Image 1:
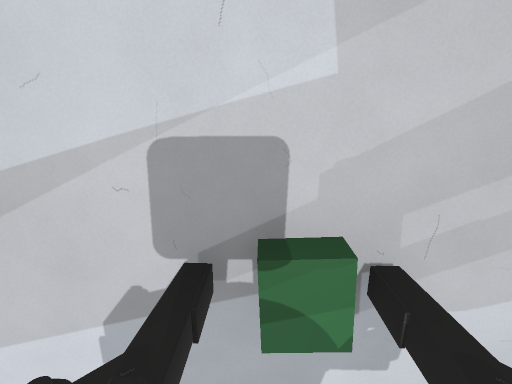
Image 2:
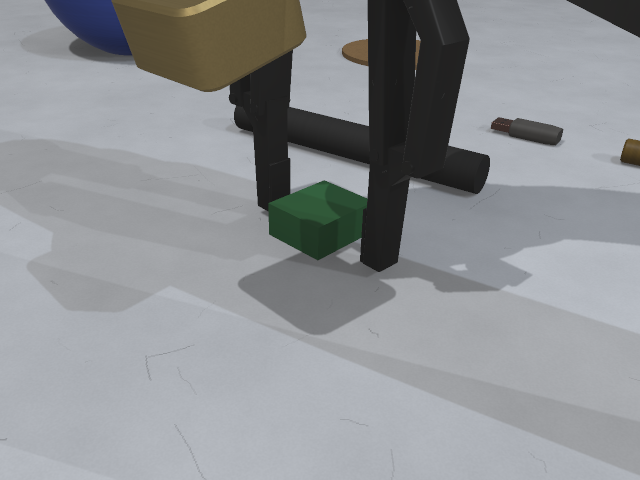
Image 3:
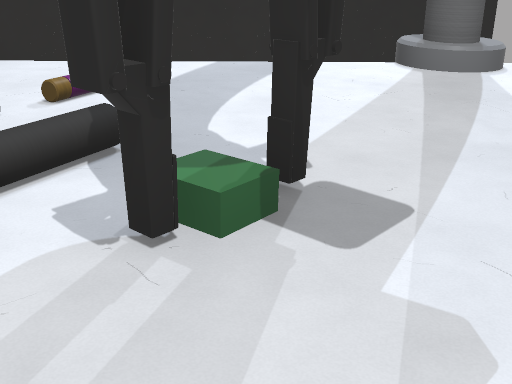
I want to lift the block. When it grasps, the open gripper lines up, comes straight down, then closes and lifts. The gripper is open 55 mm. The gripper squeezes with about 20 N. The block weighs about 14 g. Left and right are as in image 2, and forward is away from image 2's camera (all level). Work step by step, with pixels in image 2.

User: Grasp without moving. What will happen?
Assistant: Open fingertips: (281, 209) and (369, 256)
Their height above the table: 4 mm
Way in: clear.
The fingers overlap it by 12 mm from their tips.
Width at the pads: 29 mm
Once gripped, the pads press on it head-on.
Weight: about 14 g
Center of mass: (321, 218), 3 mm horizontally from the middle of where it's gripped
The pads can hold that.
Answer: It's held firmly, and lifts cleanly.
